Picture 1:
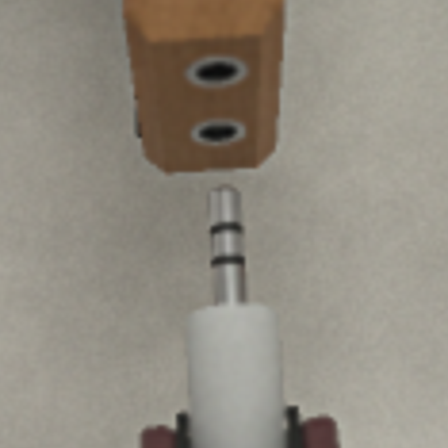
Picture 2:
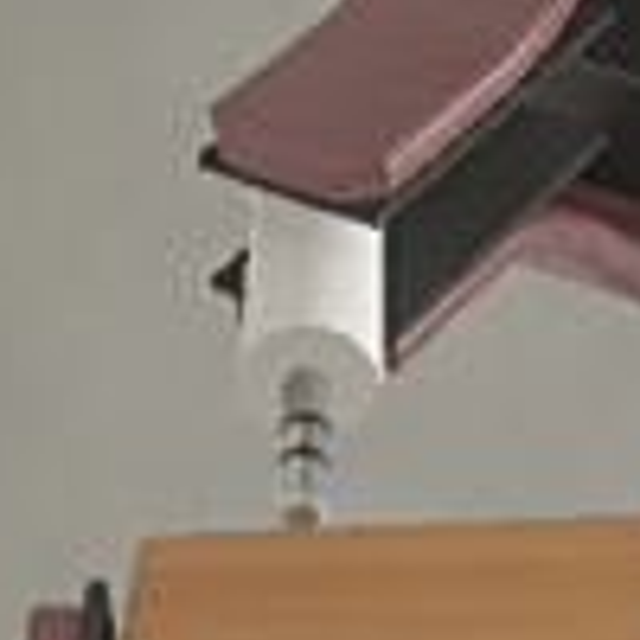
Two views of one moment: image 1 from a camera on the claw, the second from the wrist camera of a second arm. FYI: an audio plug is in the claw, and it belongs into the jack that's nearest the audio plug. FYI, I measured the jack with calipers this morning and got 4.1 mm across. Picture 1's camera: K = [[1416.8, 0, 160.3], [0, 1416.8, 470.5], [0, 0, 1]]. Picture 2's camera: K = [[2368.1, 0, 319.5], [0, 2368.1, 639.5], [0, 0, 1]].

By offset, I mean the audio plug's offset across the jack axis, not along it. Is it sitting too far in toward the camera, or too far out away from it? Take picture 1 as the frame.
Too far out away from it
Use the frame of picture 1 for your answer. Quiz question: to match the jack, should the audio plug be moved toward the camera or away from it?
Toward it
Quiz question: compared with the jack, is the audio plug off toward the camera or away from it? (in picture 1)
Away from it
